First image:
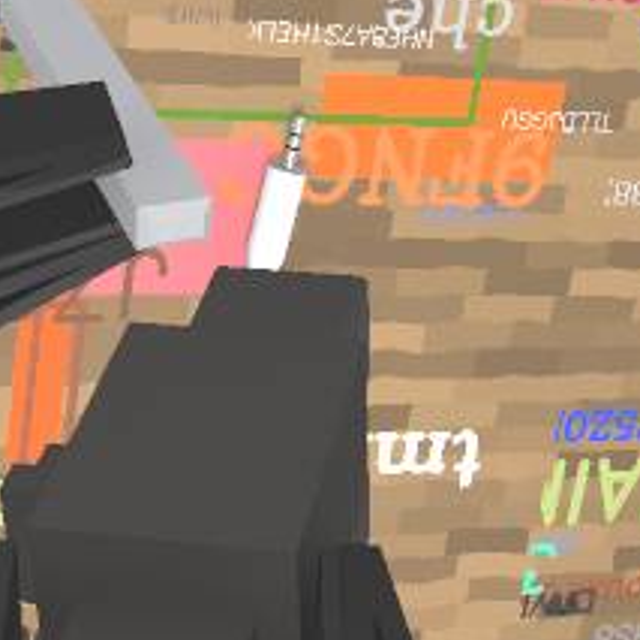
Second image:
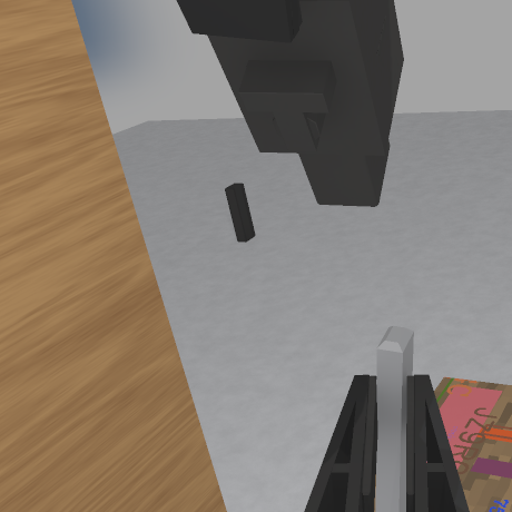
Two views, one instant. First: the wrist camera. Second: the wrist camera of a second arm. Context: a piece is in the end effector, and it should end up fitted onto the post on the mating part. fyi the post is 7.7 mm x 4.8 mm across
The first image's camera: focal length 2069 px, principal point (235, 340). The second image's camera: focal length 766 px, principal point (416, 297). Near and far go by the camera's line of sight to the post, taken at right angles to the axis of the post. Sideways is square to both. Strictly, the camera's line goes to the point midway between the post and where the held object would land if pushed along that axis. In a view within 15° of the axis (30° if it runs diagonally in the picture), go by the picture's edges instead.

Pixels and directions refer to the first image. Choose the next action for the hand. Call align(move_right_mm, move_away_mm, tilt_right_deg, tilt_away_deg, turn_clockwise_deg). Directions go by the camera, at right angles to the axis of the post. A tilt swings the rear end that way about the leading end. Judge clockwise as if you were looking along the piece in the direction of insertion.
align(-4.2, 6.4, 28, 18, 5)
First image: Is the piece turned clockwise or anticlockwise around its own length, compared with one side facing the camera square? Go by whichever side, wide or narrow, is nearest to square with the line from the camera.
Anticlockwise
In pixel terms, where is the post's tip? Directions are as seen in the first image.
(178, 229)
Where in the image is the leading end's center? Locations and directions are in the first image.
(293, 321)
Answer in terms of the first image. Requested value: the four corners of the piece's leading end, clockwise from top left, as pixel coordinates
(214, 263), (368, 274), (371, 378), (221, 365)
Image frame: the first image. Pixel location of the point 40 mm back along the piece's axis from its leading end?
(175, 628)
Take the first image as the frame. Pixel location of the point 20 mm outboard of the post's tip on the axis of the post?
(248, 340)
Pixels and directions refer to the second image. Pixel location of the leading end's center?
(354, 174)
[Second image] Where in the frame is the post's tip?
(395, 334)
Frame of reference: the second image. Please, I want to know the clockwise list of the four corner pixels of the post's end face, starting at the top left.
(393, 325), (406, 327), (398, 342), (385, 340)
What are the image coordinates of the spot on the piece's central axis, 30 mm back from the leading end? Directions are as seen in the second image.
(311, 27)
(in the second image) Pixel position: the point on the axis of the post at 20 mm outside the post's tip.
(397, 231)
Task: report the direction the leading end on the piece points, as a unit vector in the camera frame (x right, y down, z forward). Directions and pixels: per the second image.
[0.12, 0.49, 0.86]
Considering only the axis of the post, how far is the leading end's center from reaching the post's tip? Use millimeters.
28.8 mm
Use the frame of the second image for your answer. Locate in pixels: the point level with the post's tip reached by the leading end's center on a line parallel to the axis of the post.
(355, 326)
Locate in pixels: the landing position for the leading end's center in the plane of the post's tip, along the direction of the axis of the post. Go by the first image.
(184, 160)
